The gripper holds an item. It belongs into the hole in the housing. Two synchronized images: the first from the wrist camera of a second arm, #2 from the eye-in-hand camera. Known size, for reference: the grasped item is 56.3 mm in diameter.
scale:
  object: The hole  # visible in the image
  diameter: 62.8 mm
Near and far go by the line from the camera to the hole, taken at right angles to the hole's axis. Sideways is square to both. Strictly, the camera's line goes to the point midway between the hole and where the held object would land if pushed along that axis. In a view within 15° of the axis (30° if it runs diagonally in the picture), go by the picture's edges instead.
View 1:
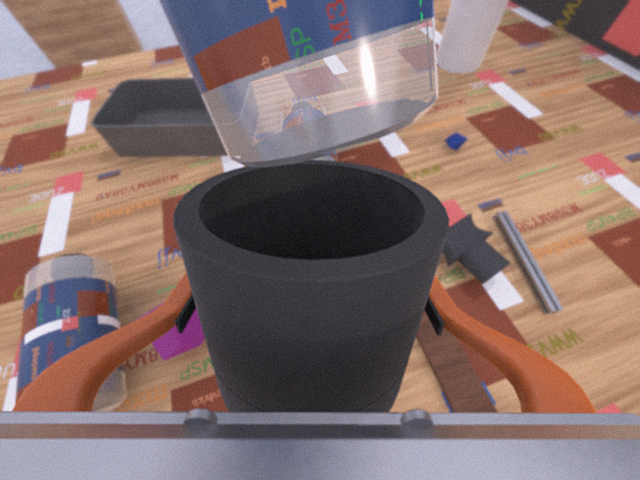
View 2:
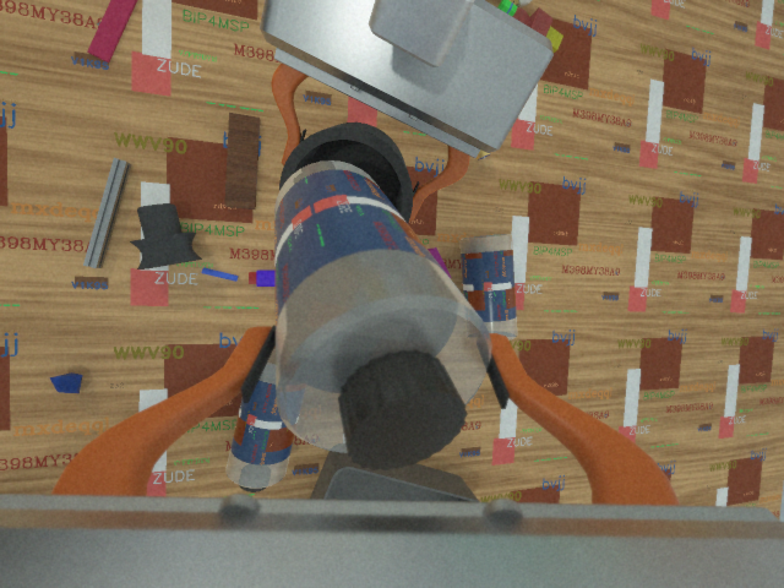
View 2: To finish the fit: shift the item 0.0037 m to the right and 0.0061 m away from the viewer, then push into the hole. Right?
No. That move goes the wrong way. Tilt the item's tail end 17 degrees to the left, pivoting on its leading end. Shift the item 0.0037 m to the right and 0.0061 m toward the viewer. Then push it straight in.

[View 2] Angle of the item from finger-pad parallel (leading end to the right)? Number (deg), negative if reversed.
-16
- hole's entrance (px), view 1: (312, 195)
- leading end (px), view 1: (328, 129)
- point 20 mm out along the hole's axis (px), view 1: (313, 123)
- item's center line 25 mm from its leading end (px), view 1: (301, 21)
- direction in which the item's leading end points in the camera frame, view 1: [0.27, 0.83, 0.49]
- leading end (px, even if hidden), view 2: (331, 215)
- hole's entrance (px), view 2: (346, 200)
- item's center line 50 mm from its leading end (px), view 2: (348, 263)
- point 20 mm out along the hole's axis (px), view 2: (342, 209)
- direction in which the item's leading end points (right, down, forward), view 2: [-0.27, -0.55, 0.79]
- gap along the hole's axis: 0.0177 m
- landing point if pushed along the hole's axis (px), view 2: (336, 206)
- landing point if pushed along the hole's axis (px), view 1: (326, 188)

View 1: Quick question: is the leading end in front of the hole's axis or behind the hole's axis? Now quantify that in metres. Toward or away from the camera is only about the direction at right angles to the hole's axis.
behind, 0.0059 m

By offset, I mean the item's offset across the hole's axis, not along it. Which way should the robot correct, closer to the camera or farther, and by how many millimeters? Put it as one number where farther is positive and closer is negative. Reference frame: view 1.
-5.9 mm
